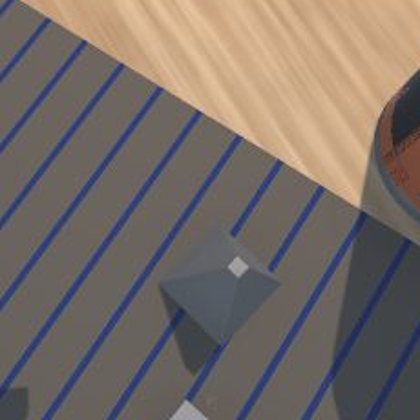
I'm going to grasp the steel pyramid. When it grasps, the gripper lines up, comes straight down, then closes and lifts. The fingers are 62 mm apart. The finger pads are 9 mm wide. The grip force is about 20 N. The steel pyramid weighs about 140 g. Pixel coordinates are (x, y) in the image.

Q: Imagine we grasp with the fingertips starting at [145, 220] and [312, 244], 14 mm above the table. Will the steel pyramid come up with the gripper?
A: No
